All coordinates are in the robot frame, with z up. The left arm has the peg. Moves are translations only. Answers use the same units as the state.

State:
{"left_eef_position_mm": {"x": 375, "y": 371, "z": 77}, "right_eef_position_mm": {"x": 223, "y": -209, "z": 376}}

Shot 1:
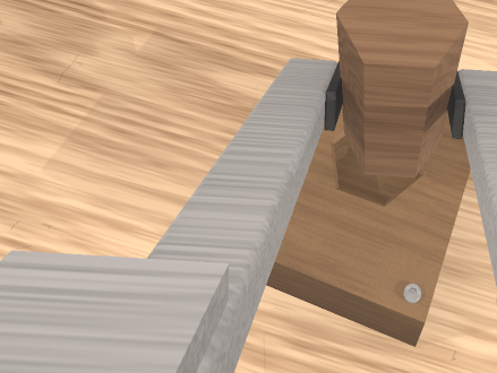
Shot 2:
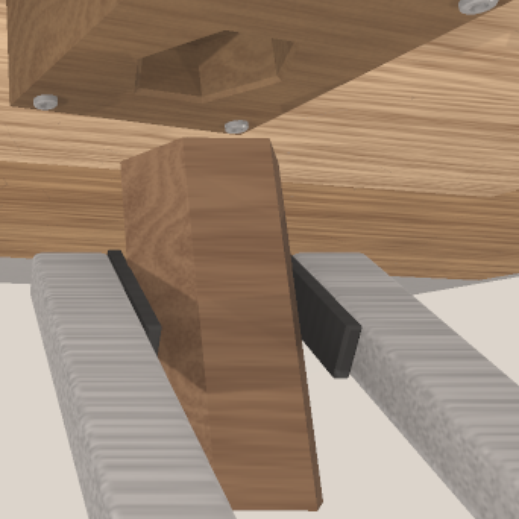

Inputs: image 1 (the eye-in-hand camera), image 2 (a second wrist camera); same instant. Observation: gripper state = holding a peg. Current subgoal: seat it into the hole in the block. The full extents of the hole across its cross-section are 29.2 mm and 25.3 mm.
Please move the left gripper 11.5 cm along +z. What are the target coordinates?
{"x": 375, "y": 371, "z": 192}
